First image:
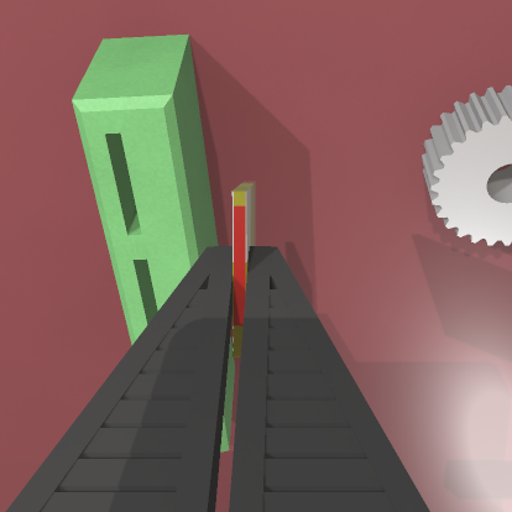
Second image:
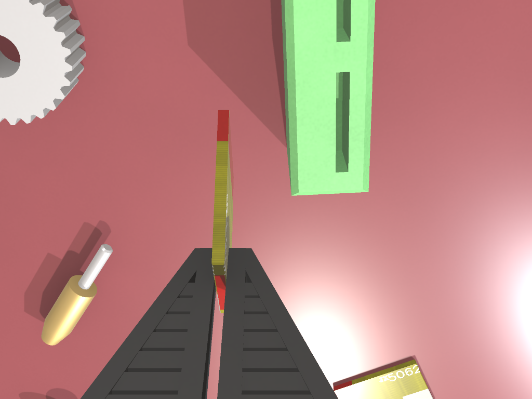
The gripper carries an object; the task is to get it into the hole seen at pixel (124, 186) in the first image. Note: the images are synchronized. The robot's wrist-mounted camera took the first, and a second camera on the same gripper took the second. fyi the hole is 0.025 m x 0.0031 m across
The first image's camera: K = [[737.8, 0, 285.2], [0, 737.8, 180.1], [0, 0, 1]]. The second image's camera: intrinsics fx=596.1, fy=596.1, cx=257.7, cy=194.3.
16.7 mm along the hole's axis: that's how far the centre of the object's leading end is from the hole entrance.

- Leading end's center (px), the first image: (250, 245)
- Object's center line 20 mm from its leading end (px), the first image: (244, 261)
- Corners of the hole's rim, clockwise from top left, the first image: (104, 133), (120, 133), (141, 234), (127, 235)
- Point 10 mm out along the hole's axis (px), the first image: (114, 215)
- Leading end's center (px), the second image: (226, 145)
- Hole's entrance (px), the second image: (342, 124)
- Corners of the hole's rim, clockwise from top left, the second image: (336, 72), (349, 71), (348, 171), (335, 172)
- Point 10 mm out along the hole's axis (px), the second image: (348, 141)
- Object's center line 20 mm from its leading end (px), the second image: (223, 231)
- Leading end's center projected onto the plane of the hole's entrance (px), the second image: (230, 116)
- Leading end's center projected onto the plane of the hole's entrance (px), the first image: (253, 194)

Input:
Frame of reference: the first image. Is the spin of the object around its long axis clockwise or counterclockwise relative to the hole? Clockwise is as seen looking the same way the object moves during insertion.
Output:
Clockwise

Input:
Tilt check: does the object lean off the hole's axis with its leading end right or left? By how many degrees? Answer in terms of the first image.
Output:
7° right

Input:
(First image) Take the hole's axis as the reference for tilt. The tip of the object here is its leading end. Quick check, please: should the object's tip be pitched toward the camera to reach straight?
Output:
Yes

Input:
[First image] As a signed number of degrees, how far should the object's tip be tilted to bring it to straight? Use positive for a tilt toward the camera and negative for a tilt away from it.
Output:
+31°
